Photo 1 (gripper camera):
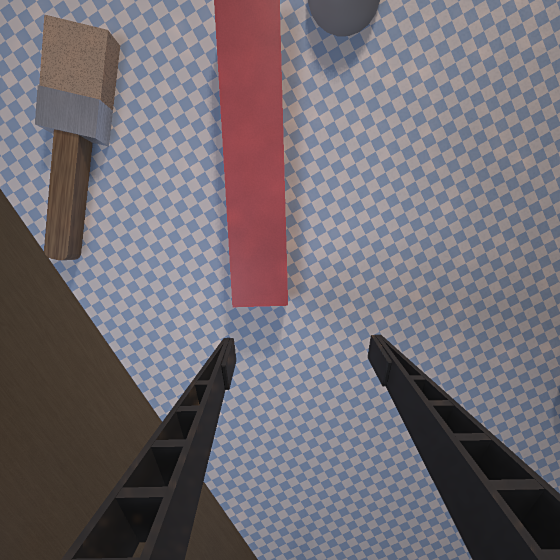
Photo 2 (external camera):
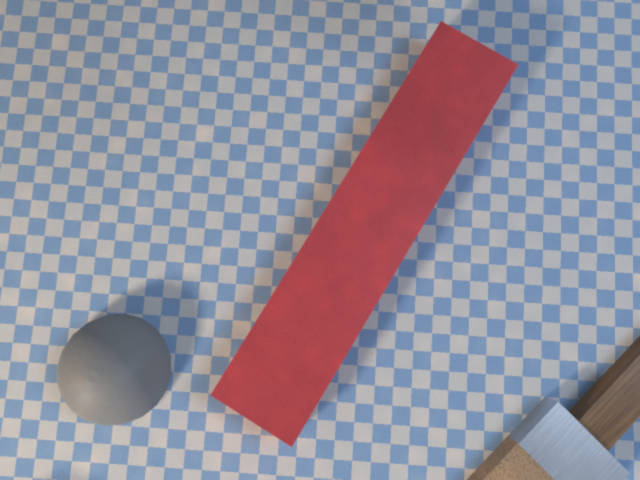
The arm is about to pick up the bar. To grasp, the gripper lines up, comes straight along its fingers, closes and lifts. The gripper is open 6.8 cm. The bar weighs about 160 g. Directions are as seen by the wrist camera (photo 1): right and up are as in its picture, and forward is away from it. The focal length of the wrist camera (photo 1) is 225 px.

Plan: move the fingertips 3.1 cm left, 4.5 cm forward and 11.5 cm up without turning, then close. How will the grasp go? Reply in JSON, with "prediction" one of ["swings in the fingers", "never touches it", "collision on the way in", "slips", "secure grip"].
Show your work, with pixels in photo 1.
Open fingertips: [204, 168] and [300, 166]
Their height above the table: 1.7 cm
Way in: clear.
The fingers overlap it by 0.6 cm from their tips.
Width at the pads: 4.1 cm
Once gripped, the pads press on it head-on.
Weight: about 160 g
Center of mass: [255, 169]
The pads can hold that.
Answer: {"prediction": "secure grip"}

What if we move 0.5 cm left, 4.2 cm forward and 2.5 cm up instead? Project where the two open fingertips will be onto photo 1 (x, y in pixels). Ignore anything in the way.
[239, 294] and [337, 292]

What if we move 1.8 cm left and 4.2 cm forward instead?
[222, 330] and [319, 328]
